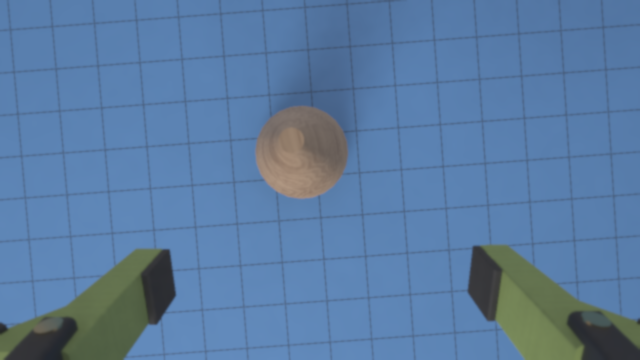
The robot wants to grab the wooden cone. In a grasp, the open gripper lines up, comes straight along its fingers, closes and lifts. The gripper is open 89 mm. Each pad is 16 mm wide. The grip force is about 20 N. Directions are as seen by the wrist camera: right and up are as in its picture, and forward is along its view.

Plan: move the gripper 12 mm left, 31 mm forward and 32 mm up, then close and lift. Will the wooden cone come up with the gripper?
Yes.

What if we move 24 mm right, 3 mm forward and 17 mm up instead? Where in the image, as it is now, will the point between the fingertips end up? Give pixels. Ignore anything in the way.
[398, 212]
